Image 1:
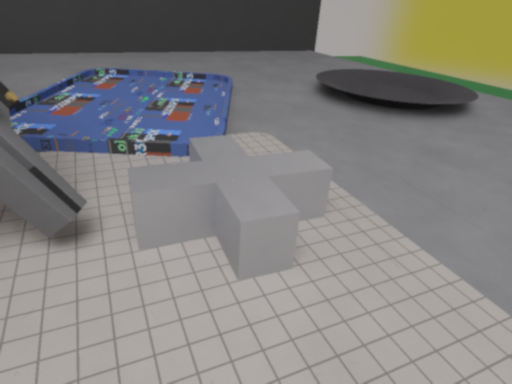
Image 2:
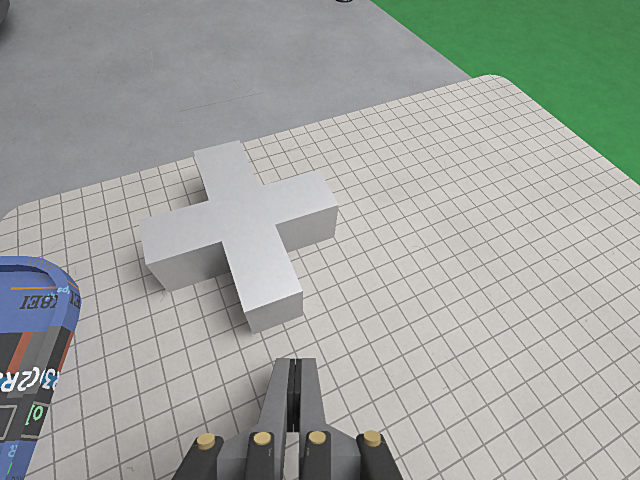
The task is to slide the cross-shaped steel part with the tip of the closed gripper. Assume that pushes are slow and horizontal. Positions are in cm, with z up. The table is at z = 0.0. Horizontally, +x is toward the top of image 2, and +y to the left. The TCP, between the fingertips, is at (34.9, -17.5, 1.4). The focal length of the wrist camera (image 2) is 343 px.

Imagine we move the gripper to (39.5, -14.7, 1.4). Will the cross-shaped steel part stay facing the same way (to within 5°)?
No.

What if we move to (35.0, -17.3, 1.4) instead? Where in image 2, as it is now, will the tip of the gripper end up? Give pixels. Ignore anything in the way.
(291, 372)
